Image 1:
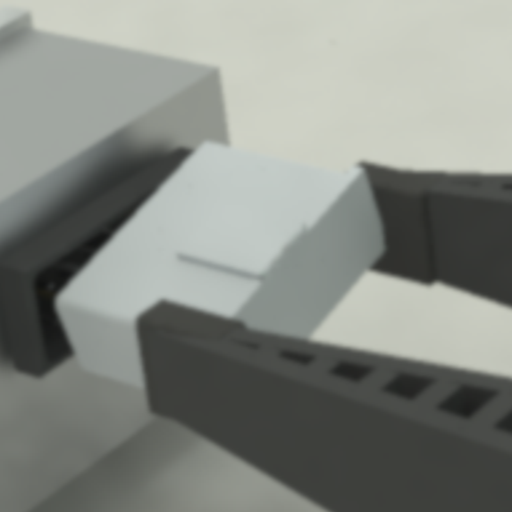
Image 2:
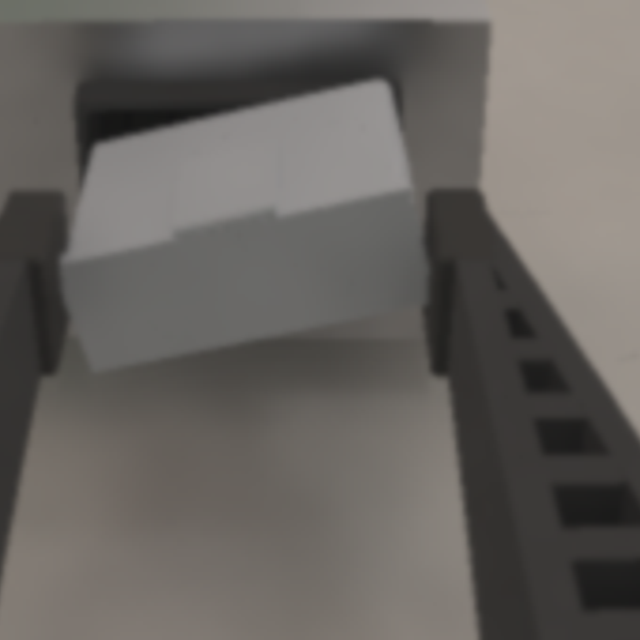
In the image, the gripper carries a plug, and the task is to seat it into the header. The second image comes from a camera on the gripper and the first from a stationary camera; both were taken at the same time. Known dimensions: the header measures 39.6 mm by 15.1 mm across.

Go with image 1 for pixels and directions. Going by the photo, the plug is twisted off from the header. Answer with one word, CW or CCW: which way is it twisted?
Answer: CCW
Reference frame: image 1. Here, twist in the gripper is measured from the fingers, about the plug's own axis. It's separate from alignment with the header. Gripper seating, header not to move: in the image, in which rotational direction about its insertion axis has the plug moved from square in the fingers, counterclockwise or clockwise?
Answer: Counterclockwise
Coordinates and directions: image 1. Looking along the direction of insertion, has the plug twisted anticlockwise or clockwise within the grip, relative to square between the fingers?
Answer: anticlockwise
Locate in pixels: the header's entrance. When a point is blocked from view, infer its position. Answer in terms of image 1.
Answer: (127, 263)
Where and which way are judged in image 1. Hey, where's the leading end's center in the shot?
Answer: (145, 253)
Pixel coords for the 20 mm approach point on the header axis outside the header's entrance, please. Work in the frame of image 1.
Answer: (229, 291)
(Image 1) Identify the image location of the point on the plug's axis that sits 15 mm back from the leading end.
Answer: (222, 273)
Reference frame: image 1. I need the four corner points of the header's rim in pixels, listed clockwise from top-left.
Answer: (31, 276), (202, 165), (215, 251), (47, 366)
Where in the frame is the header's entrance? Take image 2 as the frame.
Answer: (238, 161)
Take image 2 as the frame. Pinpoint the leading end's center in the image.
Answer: (251, 160)
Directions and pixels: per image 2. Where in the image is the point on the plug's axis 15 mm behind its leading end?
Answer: (247, 218)
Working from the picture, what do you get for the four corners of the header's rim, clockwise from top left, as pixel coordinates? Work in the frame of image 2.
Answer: (84, 110), (391, 109), (387, 211), (92, 211)
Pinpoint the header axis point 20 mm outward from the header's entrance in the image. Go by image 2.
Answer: (232, 239)
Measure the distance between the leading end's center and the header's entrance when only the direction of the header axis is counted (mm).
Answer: 3
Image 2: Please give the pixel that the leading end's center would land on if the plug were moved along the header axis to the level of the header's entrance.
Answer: (251, 151)
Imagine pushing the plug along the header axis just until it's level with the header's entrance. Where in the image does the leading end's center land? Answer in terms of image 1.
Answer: (133, 249)
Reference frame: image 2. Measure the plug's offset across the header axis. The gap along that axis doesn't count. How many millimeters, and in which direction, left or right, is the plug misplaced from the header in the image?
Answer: 2 mm, right
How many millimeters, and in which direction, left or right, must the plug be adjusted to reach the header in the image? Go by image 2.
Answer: 2 mm, left
